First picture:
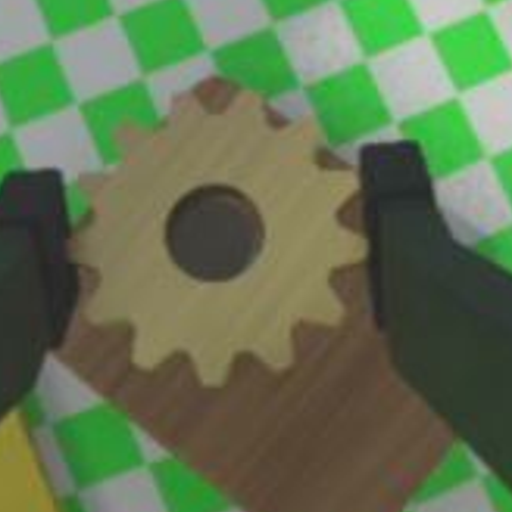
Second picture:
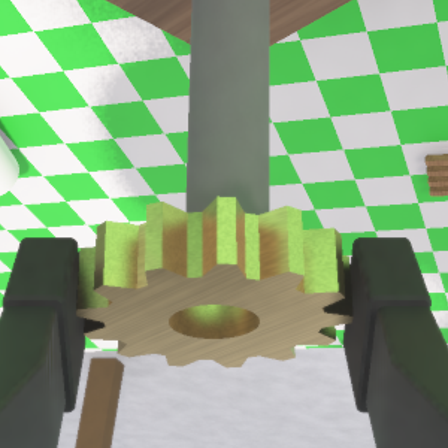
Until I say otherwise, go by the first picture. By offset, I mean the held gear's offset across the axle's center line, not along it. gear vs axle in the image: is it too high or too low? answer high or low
low
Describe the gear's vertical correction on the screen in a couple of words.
Move it up
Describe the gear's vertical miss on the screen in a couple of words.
Too far down
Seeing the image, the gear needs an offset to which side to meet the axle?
The left
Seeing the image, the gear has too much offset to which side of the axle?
The right
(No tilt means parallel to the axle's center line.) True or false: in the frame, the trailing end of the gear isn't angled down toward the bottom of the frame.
False
